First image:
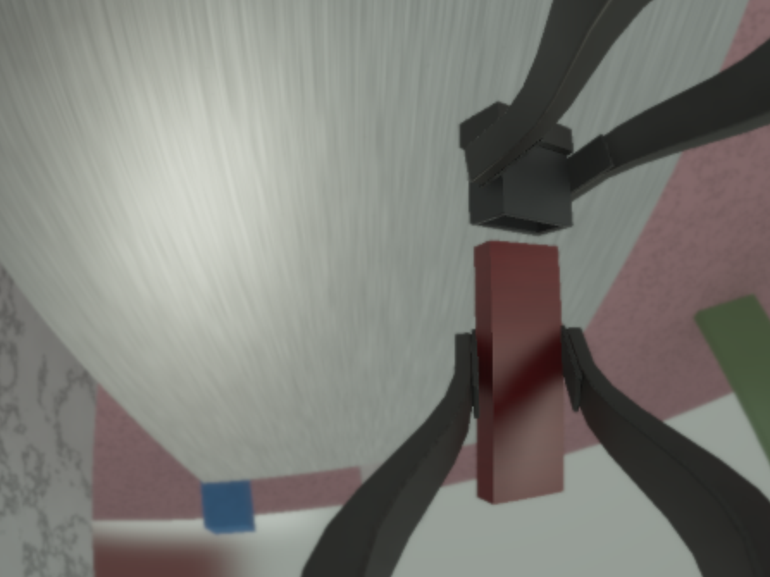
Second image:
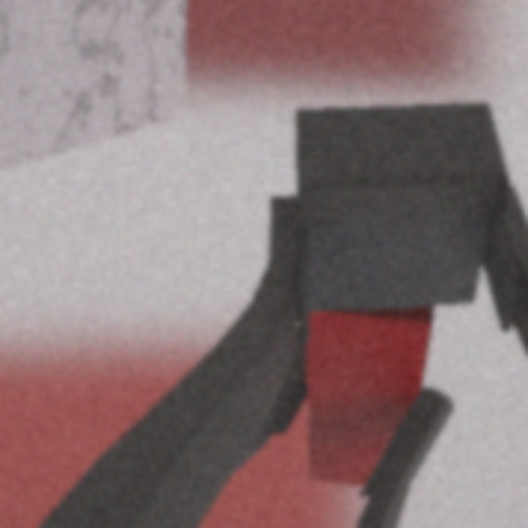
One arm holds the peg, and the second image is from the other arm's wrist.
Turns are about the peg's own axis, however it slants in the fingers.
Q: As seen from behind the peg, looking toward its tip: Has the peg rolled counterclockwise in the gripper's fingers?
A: no

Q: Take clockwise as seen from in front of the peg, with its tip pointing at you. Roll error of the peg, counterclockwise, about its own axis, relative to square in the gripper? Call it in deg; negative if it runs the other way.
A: +27
